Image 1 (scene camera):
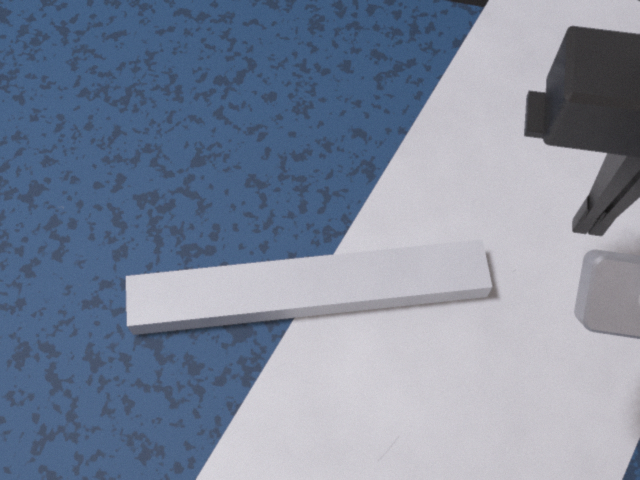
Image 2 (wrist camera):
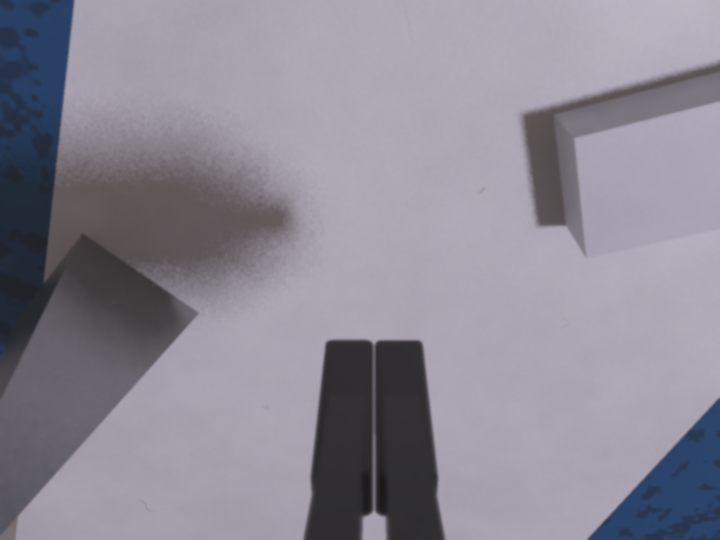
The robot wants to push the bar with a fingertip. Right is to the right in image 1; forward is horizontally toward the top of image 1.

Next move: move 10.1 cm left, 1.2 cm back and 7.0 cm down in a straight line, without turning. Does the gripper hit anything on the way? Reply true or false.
true
